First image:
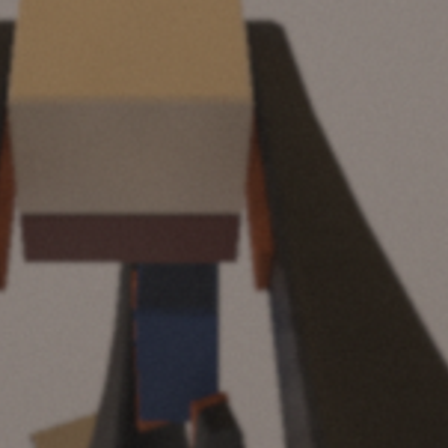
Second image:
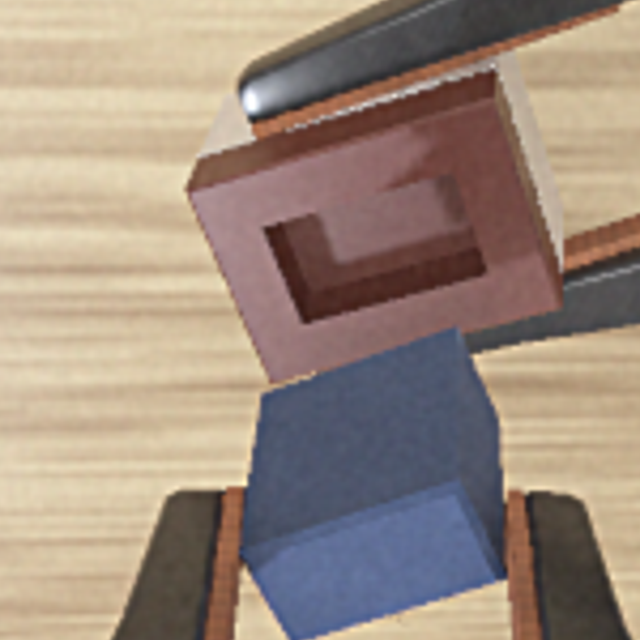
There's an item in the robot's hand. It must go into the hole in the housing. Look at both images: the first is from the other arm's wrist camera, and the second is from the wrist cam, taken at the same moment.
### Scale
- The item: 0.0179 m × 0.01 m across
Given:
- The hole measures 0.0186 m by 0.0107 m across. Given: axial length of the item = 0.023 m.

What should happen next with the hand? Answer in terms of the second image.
Tilt the item's rear end 3.4° left, pivoting on its leading end. Roll it 3.5° clockwise, as seen from its rear end. Move the item 2.9 mm left and 5.1 mm toward the camera. Then slide it straight in.

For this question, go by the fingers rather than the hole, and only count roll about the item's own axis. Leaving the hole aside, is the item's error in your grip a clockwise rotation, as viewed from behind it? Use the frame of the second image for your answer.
No

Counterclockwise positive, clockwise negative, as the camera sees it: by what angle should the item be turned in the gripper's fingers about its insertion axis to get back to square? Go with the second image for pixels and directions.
-23.6°

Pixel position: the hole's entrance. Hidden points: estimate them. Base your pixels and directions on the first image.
[130, 153]

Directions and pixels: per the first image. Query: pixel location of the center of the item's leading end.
[179, 250]

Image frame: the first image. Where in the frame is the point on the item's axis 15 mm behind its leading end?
[180, 326]

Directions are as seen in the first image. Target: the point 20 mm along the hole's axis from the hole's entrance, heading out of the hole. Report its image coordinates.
[130, 262]

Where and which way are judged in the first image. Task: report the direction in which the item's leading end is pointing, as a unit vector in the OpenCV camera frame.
[-0.04, -0.78, -0.62]

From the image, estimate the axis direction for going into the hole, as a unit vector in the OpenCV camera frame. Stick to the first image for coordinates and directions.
[0.00, -0.75, -0.66]

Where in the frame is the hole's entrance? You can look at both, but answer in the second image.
[375, 251]

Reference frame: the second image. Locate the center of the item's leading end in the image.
[381, 402]

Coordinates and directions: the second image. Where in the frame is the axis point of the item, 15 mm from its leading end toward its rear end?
[375, 505]

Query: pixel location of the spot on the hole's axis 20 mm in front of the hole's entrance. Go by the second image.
[354, 359]

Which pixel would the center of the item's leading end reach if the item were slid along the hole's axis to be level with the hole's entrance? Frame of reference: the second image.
[397, 304]

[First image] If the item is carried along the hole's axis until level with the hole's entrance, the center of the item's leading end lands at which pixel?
[183, 153]

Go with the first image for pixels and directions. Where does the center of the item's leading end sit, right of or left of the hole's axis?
right

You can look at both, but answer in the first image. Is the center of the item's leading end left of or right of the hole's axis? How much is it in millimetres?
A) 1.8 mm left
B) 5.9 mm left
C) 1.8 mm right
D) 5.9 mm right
D
